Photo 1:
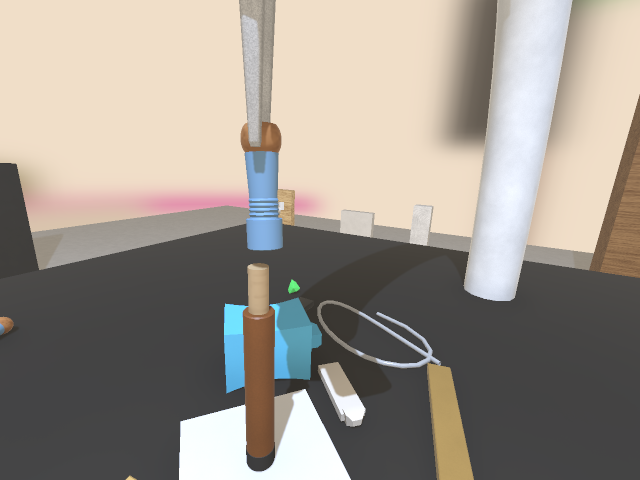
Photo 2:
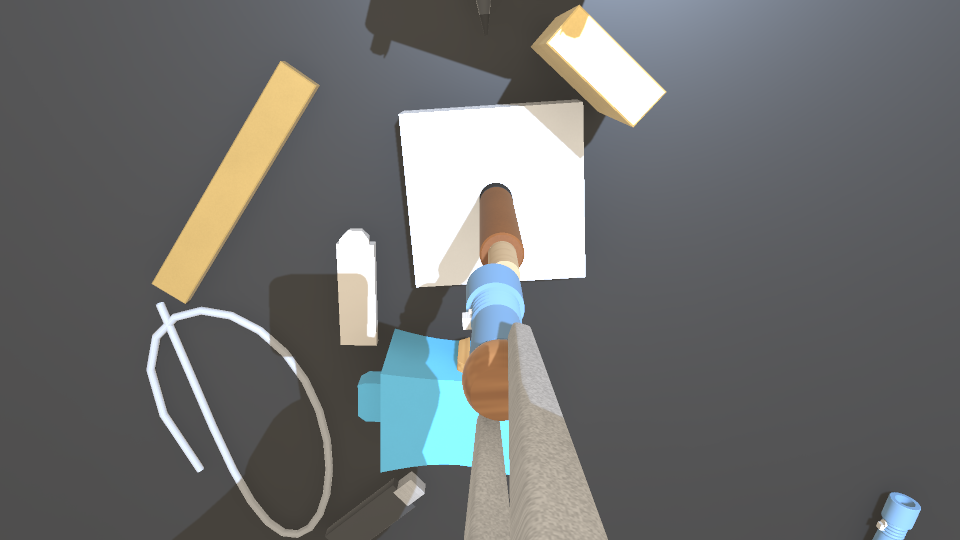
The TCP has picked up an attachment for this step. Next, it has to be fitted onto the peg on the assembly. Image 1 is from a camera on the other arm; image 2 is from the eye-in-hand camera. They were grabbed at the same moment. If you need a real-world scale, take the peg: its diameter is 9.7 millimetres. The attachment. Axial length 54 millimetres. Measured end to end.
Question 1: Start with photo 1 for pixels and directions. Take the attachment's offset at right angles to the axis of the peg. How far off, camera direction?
1.4 mm too far from the camera.
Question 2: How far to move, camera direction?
1.4 mm toward the camera.
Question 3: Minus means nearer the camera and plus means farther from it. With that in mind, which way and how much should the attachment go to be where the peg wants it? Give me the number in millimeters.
-1.4 mm
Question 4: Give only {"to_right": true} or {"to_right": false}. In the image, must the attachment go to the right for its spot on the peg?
{"to_right": false}
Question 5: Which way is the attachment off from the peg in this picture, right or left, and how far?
Right, 3.3 mm
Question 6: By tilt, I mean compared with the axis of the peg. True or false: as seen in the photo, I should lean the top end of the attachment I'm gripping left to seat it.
False
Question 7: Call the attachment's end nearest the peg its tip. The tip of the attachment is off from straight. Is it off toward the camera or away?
toward
